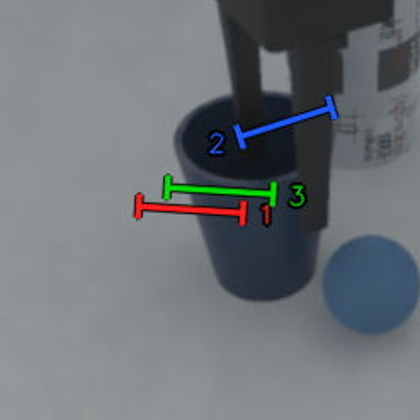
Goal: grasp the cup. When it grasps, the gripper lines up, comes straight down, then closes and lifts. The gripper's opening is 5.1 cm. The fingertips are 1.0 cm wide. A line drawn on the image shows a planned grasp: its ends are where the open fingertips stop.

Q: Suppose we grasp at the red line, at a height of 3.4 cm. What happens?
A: It's held firmly, and lifts cleanly.
